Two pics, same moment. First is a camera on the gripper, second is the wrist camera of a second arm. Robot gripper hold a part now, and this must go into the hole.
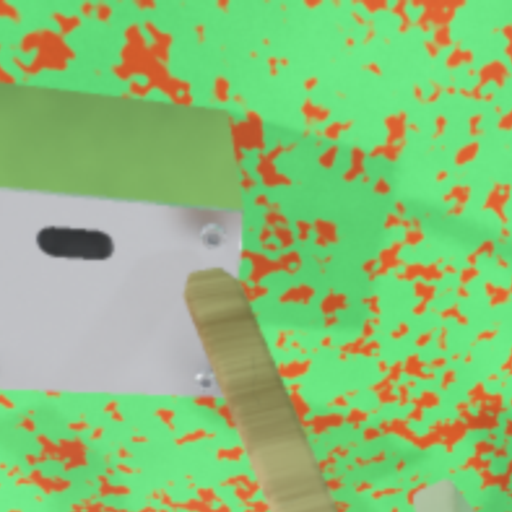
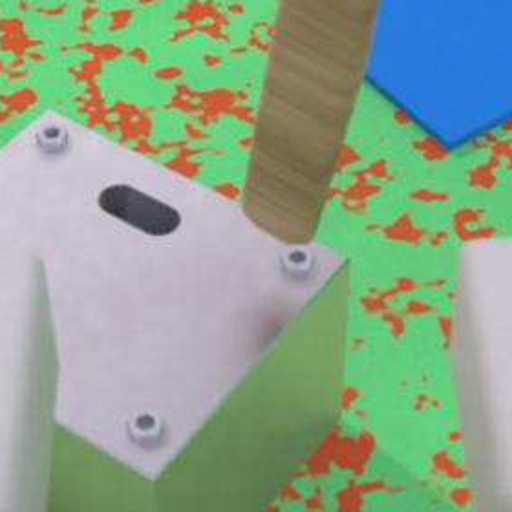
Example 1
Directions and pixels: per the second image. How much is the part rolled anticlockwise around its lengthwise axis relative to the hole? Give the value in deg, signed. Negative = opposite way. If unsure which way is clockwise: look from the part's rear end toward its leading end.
5

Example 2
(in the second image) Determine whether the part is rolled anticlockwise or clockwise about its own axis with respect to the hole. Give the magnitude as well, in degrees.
5 degrees anticlockwise

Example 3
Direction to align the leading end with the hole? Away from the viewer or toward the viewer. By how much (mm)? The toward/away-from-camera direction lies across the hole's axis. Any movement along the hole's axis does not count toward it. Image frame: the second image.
12.9 mm away

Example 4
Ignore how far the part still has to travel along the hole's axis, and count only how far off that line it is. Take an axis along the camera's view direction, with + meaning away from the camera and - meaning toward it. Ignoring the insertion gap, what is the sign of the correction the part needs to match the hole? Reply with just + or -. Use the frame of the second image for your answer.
+

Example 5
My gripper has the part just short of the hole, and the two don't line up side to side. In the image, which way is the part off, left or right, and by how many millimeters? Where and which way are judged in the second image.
Right, 19.1 mm

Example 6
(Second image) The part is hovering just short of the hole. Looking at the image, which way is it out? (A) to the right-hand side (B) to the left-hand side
A

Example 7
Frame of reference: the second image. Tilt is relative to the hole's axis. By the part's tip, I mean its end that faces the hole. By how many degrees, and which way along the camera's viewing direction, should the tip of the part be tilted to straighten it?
20° toward the camera

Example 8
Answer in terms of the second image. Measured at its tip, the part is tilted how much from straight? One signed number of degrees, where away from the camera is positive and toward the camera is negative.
+20°
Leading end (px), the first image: (205, 273)
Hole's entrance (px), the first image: (75, 243)
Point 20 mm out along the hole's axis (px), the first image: (75, 310)
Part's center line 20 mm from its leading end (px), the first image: (241, 360)
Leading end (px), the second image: (275, 229)
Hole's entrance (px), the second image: (139, 209)
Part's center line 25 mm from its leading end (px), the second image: (295, 147)
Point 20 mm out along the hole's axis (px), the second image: (131, 107)
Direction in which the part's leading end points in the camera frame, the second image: [-0.09, 0.44, 0.89]
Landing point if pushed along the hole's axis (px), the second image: (274, 271)
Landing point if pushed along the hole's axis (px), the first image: (202, 247)

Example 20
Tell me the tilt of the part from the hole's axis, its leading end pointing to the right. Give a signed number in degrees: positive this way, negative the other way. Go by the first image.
-15

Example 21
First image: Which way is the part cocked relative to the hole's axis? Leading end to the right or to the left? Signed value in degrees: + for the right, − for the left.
-15
